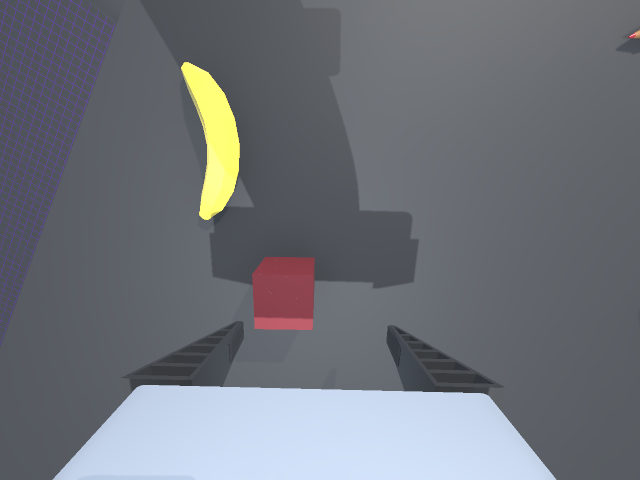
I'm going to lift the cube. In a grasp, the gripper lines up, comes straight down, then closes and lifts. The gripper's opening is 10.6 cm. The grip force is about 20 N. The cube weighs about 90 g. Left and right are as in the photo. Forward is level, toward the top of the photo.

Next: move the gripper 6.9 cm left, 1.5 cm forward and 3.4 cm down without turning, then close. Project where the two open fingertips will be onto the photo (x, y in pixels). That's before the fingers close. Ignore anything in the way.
[174, 291] and [297, 294]

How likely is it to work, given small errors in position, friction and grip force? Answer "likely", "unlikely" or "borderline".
unlikely
